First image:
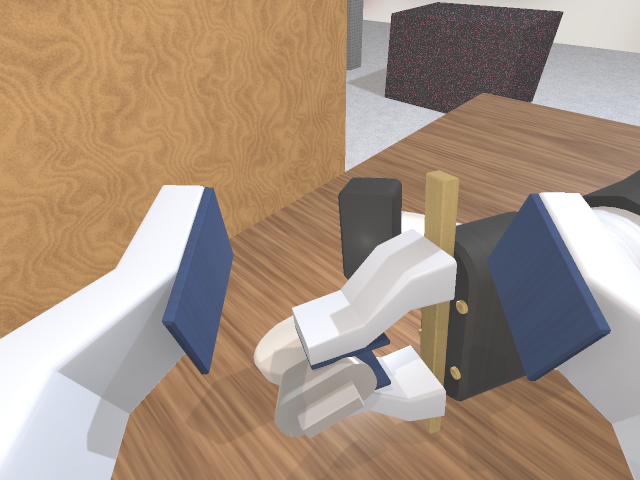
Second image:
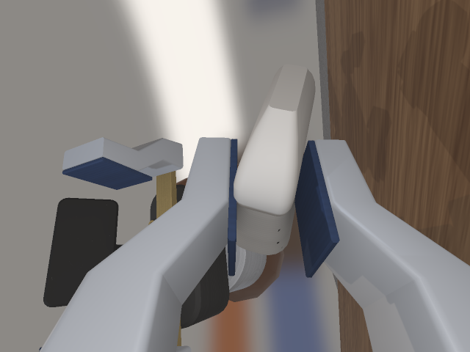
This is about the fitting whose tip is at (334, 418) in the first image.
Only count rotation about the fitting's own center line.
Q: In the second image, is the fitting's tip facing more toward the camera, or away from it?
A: Away
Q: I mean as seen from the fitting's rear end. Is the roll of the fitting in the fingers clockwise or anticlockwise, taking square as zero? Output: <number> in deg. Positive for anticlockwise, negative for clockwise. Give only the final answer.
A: -16
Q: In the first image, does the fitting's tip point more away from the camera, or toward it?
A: Toward
